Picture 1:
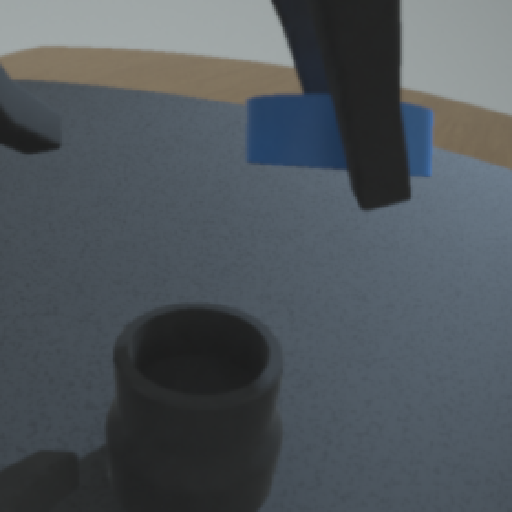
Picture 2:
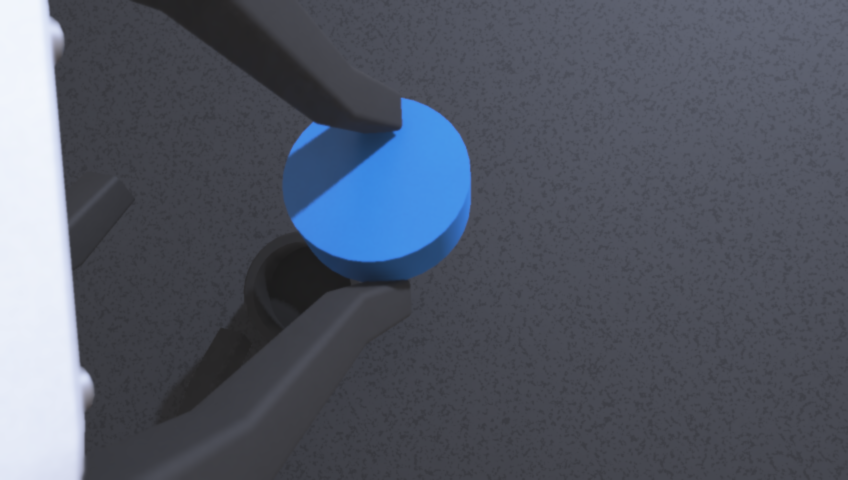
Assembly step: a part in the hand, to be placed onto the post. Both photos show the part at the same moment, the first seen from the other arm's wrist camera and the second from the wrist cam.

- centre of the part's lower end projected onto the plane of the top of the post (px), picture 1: (319, 298)
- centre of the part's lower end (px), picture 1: (338, 168)
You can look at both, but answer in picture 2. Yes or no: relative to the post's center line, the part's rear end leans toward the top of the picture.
yes
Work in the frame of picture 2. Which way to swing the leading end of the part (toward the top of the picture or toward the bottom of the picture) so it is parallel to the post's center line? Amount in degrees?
up, 18°
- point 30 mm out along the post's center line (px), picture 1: (204, 236)
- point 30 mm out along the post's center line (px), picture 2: (270, 291)
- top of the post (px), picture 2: (301, 291)
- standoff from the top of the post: 38.4 mm
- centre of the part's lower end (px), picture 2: (384, 202)
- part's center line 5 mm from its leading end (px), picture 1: (339, 148)
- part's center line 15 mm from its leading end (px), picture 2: (375, 175)
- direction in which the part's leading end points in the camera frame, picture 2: [0.07, 0.40, 0.91]
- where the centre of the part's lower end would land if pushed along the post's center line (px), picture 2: (401, 220)
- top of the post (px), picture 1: (199, 347)
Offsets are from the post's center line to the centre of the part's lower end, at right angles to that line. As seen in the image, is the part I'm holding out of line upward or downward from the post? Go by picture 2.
upward
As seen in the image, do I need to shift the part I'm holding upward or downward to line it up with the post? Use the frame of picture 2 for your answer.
downward
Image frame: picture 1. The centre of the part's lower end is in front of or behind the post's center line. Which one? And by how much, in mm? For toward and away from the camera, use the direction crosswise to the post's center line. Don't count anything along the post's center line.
behind, 29.7 mm
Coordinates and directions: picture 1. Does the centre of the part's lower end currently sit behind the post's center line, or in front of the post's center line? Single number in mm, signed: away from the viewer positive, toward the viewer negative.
29.7
